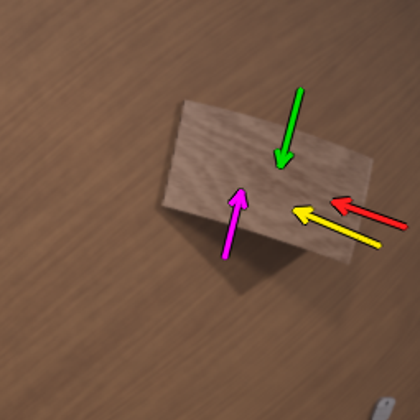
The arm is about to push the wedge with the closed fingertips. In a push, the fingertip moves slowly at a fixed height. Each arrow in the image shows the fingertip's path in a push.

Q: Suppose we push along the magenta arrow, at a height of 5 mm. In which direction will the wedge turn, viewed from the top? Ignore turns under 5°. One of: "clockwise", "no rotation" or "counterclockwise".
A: clockwise
